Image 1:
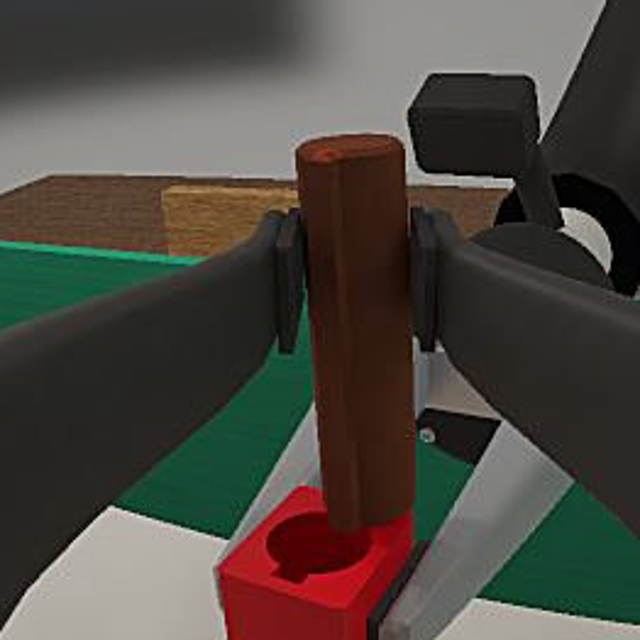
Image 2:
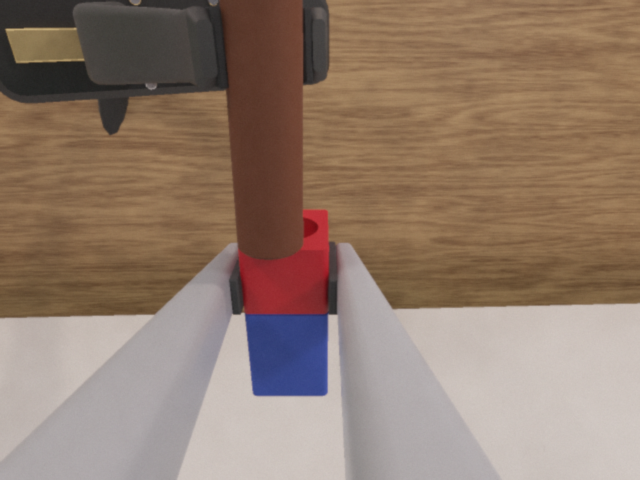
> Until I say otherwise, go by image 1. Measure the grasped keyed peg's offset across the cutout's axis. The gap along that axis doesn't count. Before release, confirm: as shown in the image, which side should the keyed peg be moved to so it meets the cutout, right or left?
Left
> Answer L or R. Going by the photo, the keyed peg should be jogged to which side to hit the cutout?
L
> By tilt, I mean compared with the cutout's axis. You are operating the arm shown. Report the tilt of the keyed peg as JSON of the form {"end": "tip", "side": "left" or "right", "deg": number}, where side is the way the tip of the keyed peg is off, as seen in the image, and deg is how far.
{"end": "tip", "side": "right", "deg": 1.5}
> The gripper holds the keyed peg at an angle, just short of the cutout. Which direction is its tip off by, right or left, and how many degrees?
Right, 1.5 degrees
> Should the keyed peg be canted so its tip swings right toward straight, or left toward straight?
Left
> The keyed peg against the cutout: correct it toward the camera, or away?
toward the camera
